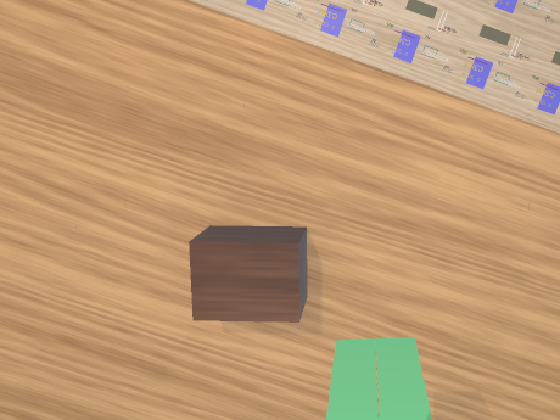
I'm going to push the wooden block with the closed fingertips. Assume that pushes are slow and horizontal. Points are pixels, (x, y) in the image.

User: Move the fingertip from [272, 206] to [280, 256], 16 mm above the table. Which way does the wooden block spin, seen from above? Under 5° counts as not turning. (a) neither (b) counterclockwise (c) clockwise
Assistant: c
